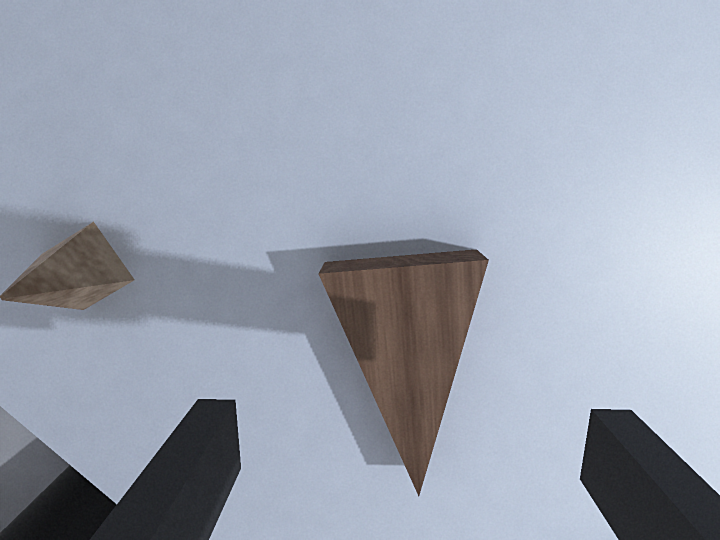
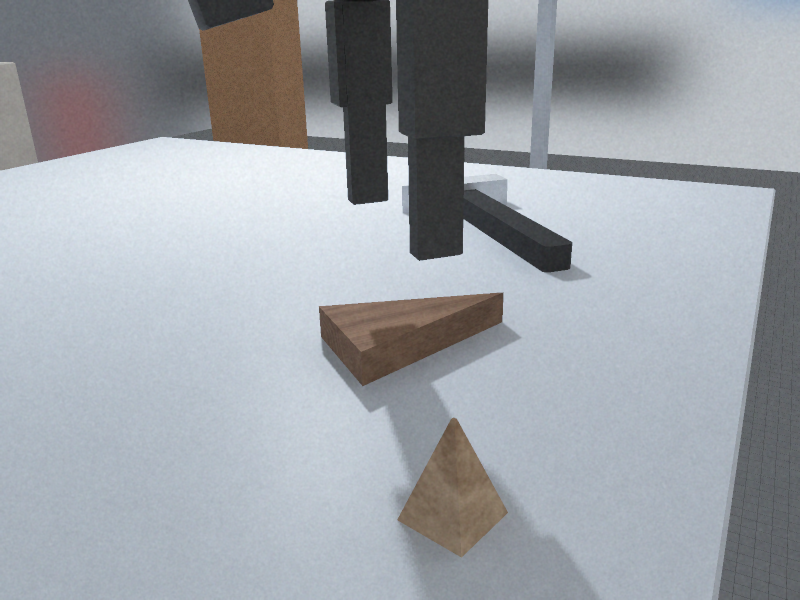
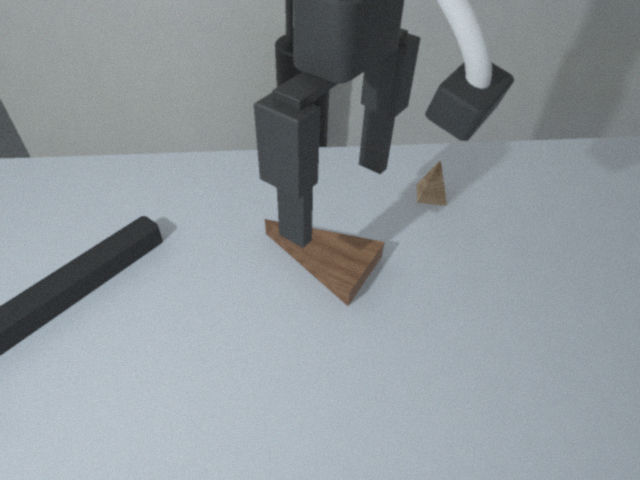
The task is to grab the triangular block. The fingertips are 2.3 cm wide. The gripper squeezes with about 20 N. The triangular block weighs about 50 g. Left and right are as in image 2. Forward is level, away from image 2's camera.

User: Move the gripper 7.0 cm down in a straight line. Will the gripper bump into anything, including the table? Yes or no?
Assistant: No
